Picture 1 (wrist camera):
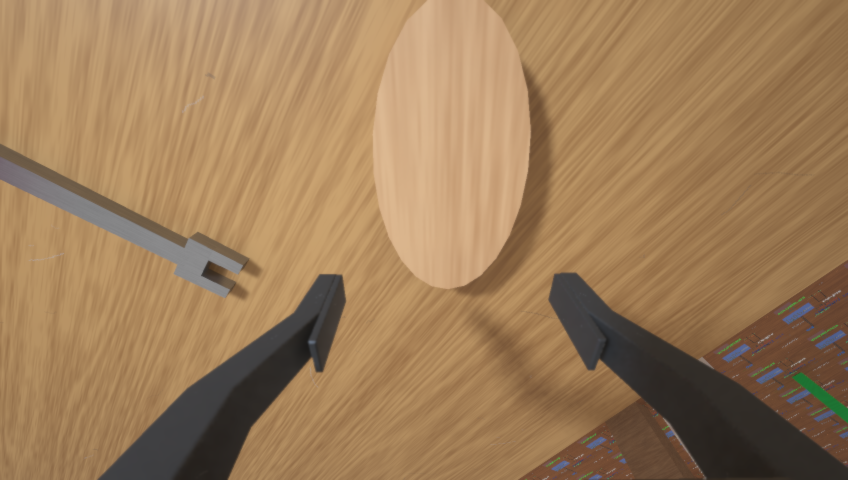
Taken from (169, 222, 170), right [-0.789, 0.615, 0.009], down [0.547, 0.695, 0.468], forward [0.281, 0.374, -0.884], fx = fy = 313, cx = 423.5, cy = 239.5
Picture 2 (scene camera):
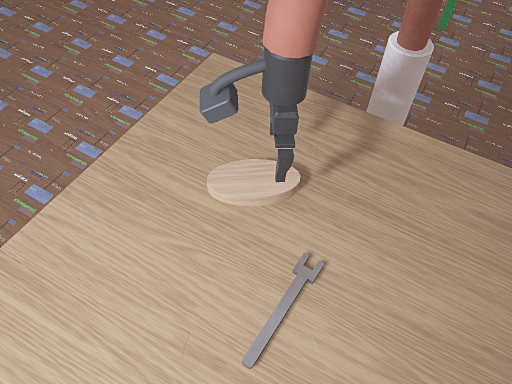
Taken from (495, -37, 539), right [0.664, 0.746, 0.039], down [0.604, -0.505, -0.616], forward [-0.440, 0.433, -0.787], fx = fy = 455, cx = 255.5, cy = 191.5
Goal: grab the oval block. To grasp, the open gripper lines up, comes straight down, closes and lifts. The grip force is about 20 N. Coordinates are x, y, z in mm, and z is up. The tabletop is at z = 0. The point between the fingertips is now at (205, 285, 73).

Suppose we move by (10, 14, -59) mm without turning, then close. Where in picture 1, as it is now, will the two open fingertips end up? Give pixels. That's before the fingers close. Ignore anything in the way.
(372, 249) and (508, 249)

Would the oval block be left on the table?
No
